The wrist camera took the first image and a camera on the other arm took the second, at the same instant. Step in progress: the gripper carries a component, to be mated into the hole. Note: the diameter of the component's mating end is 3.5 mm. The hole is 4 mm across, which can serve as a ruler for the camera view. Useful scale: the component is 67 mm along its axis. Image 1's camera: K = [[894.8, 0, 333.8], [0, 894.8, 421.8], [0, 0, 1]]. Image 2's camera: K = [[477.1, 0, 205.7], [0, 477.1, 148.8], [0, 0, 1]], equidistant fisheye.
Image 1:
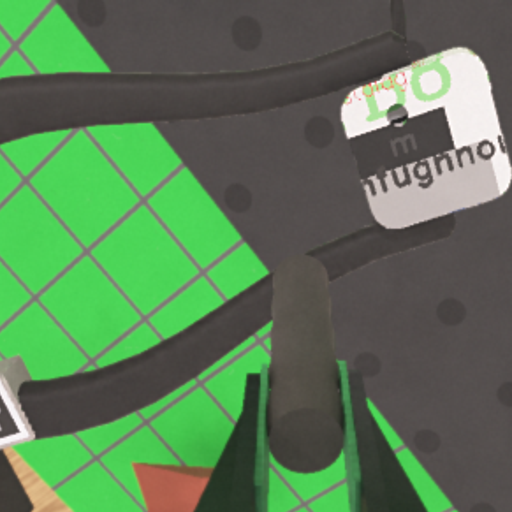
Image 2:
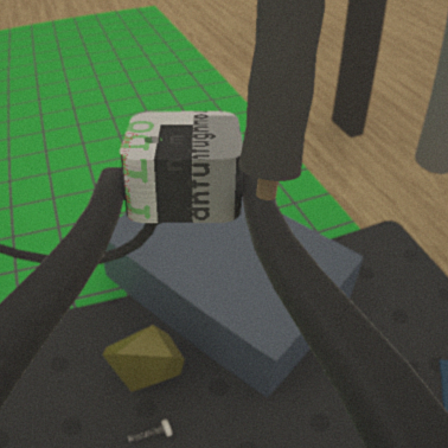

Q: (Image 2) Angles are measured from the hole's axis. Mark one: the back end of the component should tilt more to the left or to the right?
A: left

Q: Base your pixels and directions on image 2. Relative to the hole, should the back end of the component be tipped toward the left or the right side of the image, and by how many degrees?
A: Toward the left side, 5 degrees

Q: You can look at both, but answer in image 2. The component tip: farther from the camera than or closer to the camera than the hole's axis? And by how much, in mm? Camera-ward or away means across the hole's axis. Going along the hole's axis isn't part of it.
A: closer, 26.8 mm

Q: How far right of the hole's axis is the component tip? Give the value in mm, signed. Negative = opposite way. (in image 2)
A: 22.3

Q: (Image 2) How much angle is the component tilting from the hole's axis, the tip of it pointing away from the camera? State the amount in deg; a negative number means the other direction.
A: -7

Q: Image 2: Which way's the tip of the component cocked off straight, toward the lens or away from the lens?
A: Toward
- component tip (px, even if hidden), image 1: [300, 272]
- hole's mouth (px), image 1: [397, 115]
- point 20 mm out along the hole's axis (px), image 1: [393, 131]
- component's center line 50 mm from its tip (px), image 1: [304, 384]
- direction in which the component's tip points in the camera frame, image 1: [-0.05, -0.48, 0.88]
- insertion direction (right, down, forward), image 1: [0.09, -0.44, 0.90]
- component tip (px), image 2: [265, 196]
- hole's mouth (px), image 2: [152, 139]
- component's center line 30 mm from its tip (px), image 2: [289, 22]
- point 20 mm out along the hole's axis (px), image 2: [149, 53]
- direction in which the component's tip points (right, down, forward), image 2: [-0.09, 0.94, 0.32]
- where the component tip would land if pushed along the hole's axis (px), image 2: [265, 202]
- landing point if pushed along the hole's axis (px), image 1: [301, 270]
